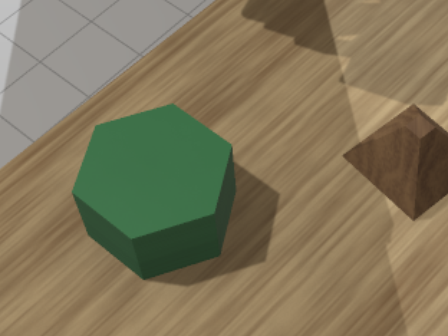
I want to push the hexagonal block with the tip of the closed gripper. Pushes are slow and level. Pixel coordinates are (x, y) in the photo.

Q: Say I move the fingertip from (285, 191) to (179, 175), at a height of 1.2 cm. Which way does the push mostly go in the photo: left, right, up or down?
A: left

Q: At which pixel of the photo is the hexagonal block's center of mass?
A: (158, 191)

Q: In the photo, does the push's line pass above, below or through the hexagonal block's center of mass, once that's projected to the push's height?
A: Above it

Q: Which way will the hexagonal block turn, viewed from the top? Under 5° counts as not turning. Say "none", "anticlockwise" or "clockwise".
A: anticlockwise
